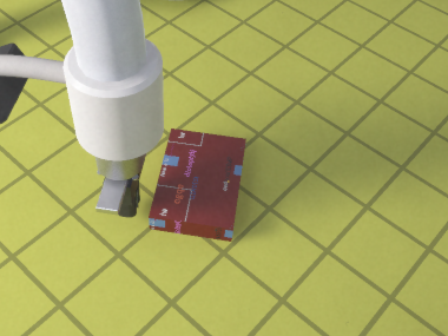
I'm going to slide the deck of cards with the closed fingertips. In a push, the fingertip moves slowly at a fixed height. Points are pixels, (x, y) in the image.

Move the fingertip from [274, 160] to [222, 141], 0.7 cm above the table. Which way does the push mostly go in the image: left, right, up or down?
left

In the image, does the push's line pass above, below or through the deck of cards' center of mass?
Above it

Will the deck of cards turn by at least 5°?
Yes
